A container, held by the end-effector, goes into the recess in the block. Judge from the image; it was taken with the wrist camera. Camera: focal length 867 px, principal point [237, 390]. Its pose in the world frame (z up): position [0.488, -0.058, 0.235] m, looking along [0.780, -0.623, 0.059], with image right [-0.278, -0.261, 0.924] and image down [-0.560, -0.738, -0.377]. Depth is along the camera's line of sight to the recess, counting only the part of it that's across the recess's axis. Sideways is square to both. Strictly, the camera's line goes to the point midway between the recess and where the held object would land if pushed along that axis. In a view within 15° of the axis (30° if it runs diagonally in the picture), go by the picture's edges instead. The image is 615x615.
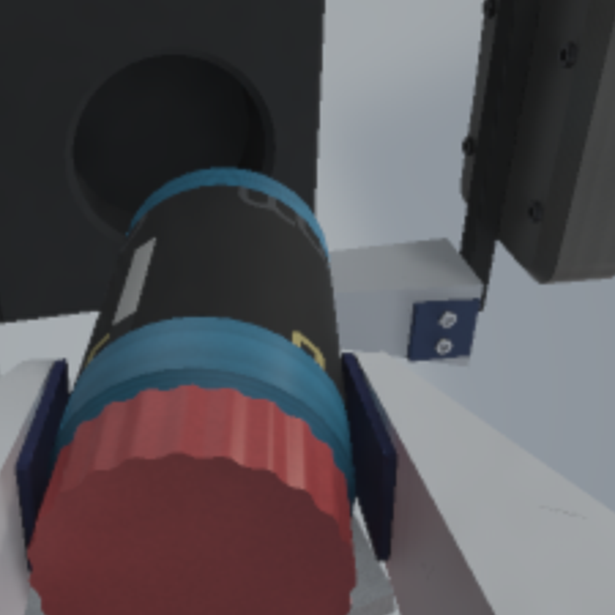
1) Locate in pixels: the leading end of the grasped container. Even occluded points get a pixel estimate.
[226, 263]

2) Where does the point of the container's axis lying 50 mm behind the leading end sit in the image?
[208, 421]

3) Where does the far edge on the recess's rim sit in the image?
[210, 237]

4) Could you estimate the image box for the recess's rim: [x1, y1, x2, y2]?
[73, 57, 266, 247]

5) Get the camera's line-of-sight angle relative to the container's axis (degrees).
26°

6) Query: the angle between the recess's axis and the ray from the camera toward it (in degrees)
23°

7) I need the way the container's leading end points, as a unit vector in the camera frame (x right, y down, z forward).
[0.04, -0.56, 0.83]

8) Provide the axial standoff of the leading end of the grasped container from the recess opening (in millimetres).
34 mm

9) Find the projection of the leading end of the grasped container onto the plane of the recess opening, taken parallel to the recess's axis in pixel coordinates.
[191, 190]

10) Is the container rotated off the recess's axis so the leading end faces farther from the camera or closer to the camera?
Farther

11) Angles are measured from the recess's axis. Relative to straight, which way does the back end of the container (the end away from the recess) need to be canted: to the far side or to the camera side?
Far side

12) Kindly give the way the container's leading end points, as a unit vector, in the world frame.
[0.95, -0.11, 0.29]

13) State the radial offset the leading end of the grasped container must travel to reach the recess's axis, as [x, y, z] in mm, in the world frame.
[0.1, 8.3, -1.5]

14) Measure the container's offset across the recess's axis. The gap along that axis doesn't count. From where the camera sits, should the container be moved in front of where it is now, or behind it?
in front

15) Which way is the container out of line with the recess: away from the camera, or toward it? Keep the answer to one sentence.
It is out of line away from the camera.

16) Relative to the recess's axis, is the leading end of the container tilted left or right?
Right

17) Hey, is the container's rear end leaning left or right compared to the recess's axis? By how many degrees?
Left, 13°

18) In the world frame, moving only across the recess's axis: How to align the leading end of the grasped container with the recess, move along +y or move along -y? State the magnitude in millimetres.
+y, 8 mm

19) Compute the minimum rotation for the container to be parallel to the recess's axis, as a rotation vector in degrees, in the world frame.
[0, 14, 7]

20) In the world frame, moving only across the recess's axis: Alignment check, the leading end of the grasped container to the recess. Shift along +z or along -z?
-z
